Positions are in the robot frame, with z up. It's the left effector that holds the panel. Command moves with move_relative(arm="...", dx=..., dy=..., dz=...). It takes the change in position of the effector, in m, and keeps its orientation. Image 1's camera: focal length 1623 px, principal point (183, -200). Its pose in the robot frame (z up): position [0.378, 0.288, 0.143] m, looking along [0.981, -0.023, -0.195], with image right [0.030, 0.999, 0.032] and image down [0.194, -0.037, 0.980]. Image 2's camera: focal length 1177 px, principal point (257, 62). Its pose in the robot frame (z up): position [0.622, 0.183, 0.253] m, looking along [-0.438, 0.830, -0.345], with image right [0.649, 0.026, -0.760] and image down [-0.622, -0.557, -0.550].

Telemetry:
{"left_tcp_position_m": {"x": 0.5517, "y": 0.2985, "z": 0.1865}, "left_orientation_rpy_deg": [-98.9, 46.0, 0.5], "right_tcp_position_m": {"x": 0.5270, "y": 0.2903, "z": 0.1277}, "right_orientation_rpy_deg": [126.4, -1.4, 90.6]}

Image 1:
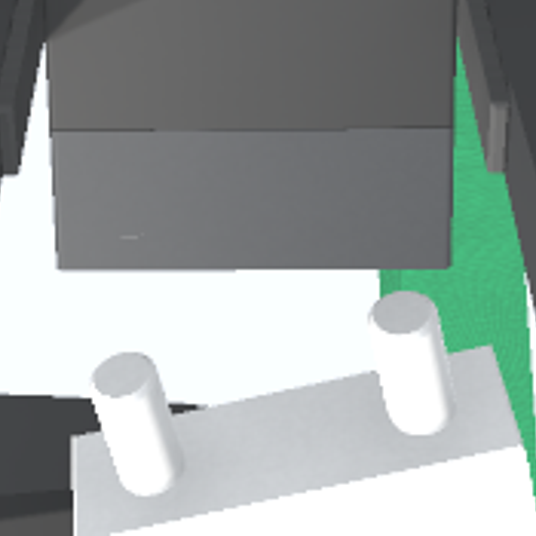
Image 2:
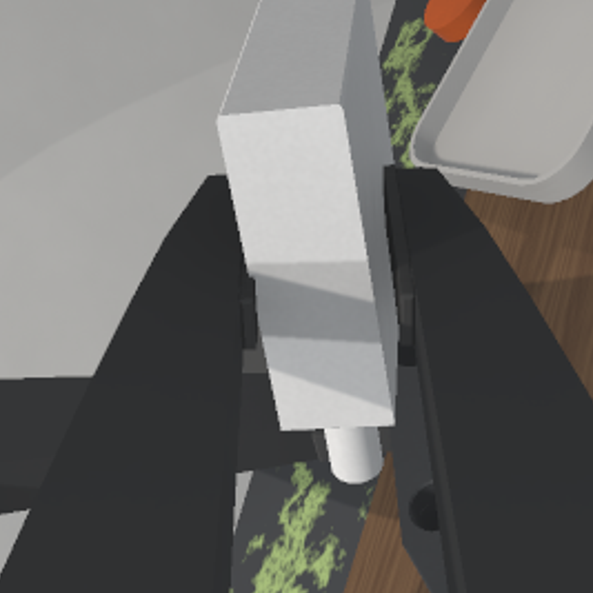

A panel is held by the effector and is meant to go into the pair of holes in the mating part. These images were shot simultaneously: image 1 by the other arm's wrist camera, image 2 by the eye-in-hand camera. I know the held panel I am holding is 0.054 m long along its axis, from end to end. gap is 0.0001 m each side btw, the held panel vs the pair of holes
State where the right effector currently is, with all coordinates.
{"x": 0.5270, "y": 0.2903, "z": 0.1277}

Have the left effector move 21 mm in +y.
move_relative(arm="left", dx=0.0000, dy=0.0210, dz=0.0000)
